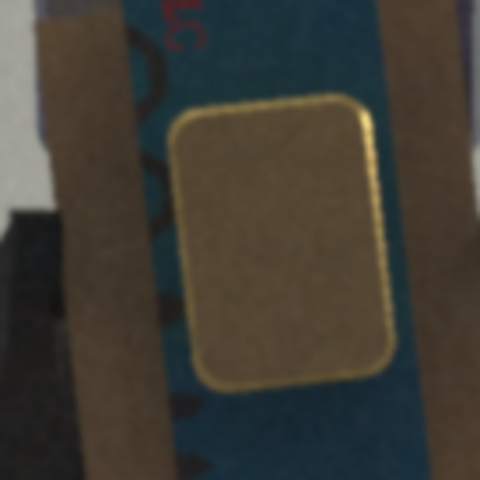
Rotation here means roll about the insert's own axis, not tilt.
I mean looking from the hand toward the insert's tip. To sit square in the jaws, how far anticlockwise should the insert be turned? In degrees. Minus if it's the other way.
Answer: 6
